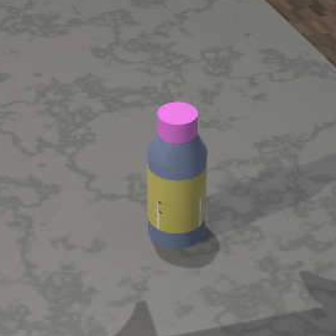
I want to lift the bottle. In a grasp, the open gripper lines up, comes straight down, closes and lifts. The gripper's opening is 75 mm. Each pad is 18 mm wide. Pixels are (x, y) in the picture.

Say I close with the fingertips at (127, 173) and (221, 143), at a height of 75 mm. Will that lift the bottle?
Yes.
